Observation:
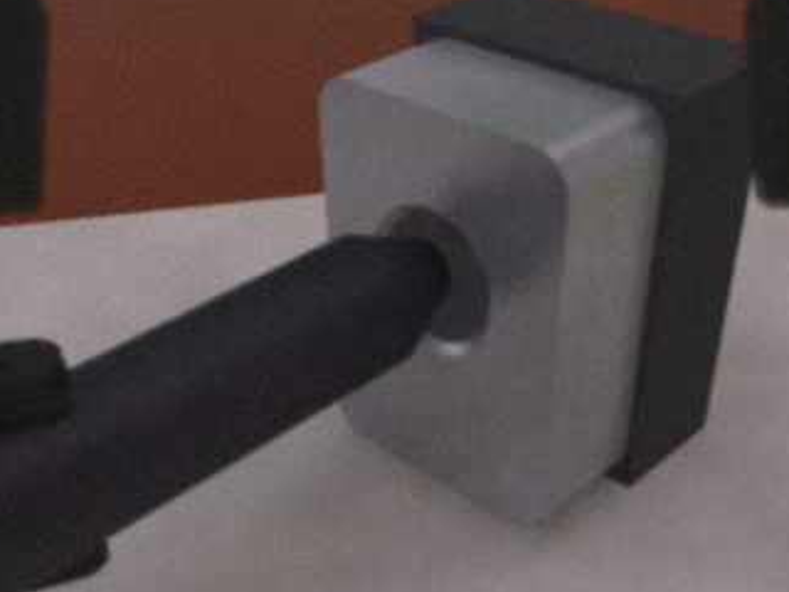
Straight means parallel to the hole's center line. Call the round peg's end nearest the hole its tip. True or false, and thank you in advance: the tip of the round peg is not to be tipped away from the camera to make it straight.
False

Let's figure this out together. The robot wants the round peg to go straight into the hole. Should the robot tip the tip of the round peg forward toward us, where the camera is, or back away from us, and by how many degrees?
Back away from us, 2 degrees.

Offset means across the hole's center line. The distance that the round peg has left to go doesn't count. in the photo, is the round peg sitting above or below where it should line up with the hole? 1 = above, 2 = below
1

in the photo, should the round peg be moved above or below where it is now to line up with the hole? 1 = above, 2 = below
2

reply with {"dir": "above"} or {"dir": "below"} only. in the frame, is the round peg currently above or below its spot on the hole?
{"dir": "above"}

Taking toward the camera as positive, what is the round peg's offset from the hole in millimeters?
2.8 mm
